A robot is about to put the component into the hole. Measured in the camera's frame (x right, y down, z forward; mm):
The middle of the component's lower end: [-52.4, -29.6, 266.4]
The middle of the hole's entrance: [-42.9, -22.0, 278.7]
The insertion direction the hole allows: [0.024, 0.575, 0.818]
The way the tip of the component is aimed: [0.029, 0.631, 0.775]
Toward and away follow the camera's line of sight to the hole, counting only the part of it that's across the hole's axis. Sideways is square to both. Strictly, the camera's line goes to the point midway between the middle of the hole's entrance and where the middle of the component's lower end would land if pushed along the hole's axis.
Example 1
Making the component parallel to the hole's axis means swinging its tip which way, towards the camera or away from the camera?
Away

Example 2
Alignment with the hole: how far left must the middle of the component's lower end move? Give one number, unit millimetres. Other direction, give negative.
-9.0

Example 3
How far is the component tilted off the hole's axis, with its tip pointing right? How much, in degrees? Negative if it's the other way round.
-1
